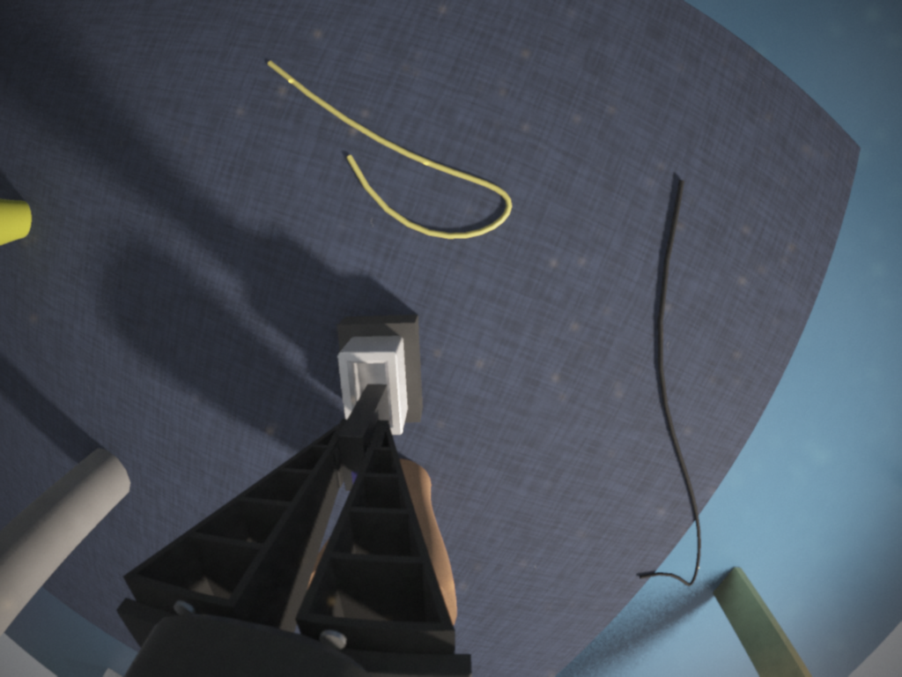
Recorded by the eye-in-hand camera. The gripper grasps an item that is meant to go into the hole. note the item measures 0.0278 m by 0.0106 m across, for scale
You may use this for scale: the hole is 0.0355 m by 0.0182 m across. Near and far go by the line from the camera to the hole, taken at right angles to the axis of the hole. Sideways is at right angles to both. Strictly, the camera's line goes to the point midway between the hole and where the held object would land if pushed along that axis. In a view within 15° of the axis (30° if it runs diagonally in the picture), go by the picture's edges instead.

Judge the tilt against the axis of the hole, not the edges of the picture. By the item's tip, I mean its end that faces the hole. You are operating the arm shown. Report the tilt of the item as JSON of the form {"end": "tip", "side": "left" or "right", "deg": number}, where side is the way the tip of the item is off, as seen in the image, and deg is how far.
{"end": "tip", "side": "right", "deg": 2}
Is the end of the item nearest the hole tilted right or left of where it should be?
right
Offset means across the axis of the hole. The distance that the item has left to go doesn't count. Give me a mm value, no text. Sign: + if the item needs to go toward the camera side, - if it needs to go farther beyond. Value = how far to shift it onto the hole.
2.5
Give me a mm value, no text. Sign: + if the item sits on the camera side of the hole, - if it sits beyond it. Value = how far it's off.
-2.5
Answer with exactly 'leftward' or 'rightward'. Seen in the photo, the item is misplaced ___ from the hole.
rightward
